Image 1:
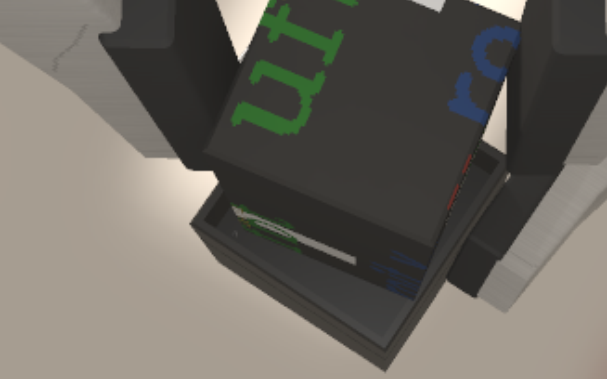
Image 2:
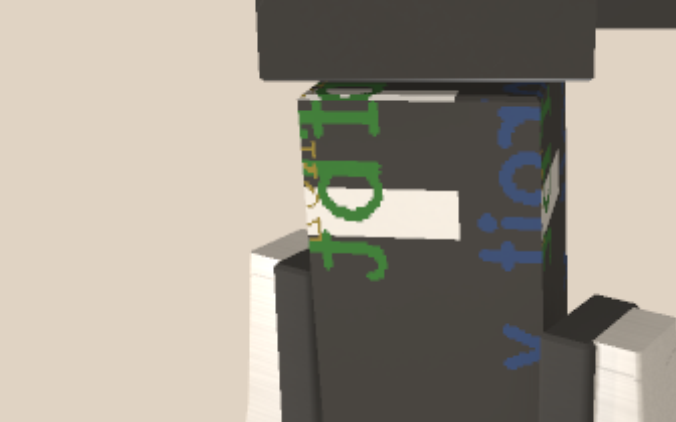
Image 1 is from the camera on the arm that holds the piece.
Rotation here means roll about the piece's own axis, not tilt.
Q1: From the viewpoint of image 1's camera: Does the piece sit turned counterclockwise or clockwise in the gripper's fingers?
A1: Clockwise
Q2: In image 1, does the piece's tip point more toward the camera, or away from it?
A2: Away
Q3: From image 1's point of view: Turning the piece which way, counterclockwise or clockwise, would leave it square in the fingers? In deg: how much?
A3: Counterclockwise, 22 degrees
